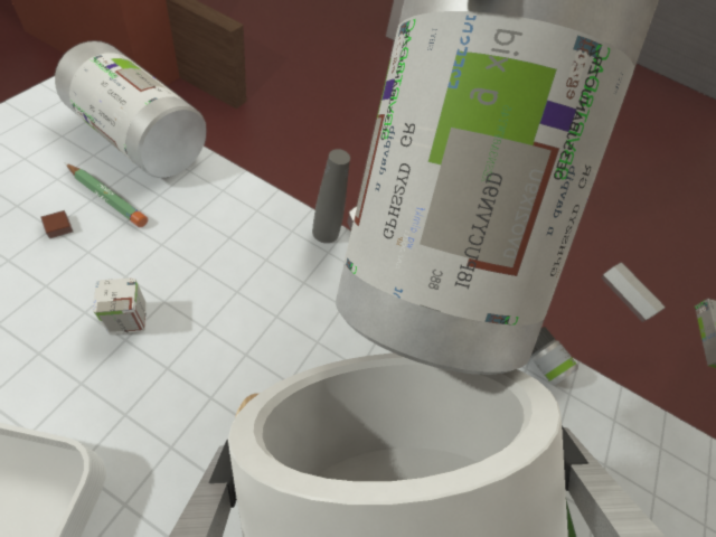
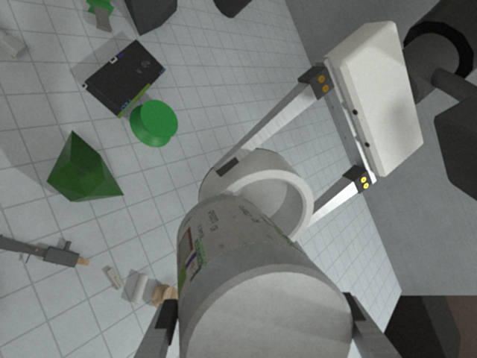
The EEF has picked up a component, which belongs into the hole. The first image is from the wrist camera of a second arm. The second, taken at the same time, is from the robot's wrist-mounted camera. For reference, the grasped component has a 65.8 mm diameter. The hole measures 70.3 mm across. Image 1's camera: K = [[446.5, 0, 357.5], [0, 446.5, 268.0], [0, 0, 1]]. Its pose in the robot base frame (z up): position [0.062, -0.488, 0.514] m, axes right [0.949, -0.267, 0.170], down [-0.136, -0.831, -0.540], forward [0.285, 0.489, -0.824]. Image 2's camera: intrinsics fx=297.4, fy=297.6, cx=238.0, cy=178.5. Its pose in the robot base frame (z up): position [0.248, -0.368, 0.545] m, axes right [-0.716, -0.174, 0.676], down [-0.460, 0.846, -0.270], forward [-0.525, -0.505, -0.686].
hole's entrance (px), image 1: (389, 401)
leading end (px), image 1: (429, 326)
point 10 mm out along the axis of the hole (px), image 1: (385, 367)
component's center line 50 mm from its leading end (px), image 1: (471, 180)
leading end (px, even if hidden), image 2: (223, 239)
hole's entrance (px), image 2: (262, 219)
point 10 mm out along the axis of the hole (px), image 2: (266, 228)
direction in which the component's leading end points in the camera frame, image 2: [-0.21, -0.18, 0.96]
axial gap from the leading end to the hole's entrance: 12.4 mm
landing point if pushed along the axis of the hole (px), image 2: (219, 228)
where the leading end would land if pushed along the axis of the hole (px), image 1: (432, 361)
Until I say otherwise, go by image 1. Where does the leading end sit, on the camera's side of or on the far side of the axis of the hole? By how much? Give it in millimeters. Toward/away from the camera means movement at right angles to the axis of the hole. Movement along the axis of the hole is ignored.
far side, 30.1 mm
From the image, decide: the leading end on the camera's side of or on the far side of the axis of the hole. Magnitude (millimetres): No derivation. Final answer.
far side, 30.1 mm
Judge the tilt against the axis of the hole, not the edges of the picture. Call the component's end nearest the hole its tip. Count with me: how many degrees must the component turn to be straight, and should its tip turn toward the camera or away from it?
7 degrees, toward the camera.
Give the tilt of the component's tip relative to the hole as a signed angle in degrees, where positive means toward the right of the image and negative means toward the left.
-20°
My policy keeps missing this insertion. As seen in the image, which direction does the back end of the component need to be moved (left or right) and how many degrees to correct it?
Left, 20 degrees
